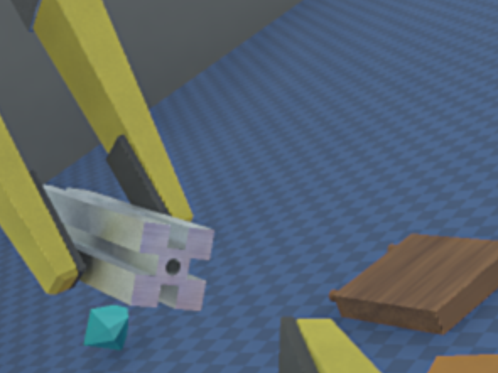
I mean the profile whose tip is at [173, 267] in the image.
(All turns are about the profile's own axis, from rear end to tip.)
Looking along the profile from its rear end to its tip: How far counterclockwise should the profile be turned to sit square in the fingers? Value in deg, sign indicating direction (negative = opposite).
-28

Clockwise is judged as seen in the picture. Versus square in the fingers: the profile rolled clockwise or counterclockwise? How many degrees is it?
28° clockwise

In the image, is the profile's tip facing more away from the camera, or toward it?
toward

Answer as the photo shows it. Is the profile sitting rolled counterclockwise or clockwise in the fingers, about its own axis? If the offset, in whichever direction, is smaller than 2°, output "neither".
clockwise
